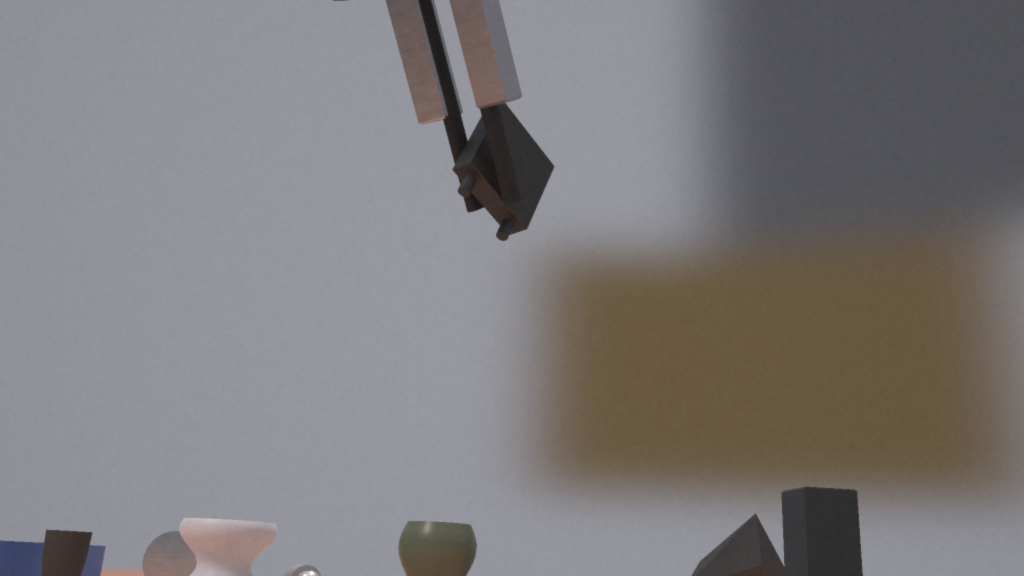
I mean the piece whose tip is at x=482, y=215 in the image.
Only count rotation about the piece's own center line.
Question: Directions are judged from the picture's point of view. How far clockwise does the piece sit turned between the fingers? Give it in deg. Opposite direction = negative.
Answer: -9.4
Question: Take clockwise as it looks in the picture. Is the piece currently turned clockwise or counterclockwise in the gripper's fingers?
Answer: counterclockwise
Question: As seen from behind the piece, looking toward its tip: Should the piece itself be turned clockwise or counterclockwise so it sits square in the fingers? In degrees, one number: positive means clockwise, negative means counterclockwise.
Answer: -9.4
